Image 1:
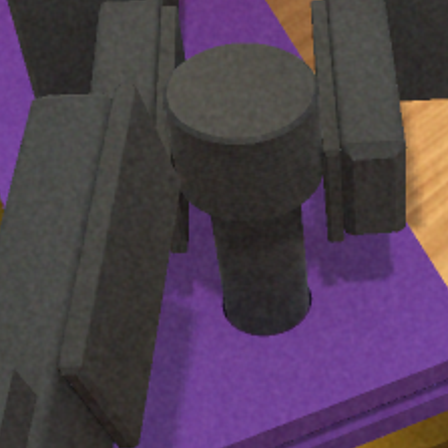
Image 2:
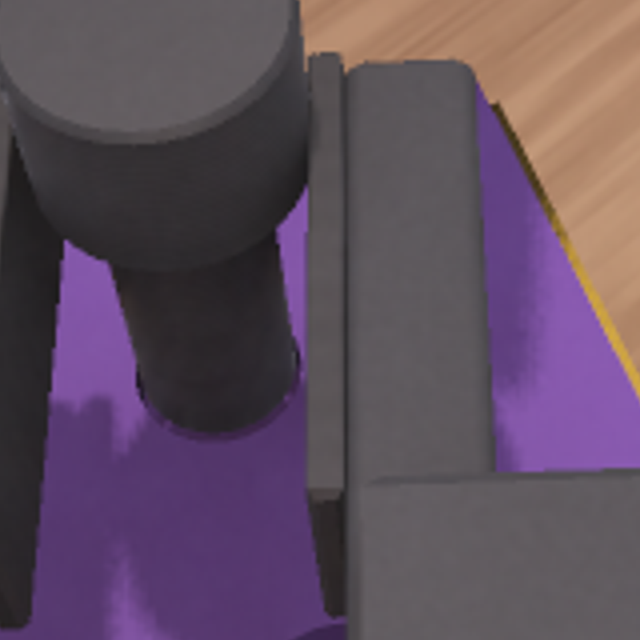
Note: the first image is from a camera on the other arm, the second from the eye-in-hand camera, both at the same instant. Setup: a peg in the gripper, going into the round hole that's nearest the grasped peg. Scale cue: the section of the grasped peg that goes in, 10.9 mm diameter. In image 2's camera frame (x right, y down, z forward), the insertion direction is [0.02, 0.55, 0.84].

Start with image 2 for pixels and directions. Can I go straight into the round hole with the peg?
Yes. It's lined up and straight, so push it straight in.
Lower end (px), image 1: [267, 301]
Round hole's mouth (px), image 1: [267, 301]
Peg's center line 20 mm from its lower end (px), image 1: [254, 196]
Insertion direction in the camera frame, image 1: [-0.08, 0.68, 0.73]
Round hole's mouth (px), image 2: [218, 369]
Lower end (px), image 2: [218, 365]
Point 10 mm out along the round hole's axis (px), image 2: [202, 292]
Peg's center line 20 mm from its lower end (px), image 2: [182, 199]
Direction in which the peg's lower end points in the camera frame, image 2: [0.02, 0.55, 0.84]
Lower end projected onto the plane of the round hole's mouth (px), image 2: [218, 366]
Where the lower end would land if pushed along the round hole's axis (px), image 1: [267, 302]

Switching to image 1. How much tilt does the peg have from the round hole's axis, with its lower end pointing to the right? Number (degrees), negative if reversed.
0
